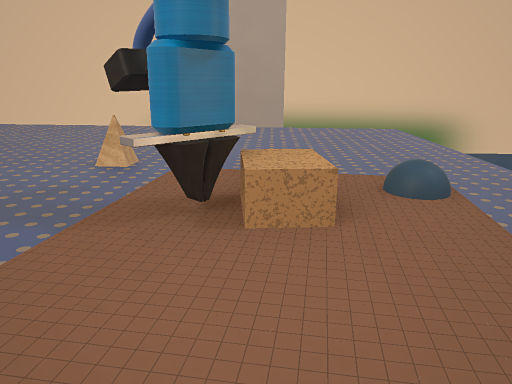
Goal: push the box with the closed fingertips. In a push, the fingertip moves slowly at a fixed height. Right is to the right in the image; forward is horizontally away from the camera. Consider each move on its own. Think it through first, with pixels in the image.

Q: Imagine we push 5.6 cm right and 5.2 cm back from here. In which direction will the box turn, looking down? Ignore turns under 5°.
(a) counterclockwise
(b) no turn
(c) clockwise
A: Center of mass: (282, 183)
Path: (198, 199) to (271, 222)
Looking along the push, its line passes 5.0 cm right of the center of mass.
Pushing on the right turns it counterclockwise.
Answer: a

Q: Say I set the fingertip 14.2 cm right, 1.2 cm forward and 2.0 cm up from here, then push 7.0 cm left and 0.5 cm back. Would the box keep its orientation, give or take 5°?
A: Center of mass: (282, 183)
Path: (374, 172) to (289, 173)
Looking along the push, its line passes 0.1 cm right of the center of mass.
That leaves almost no lever to turn it.
Answer: Yes
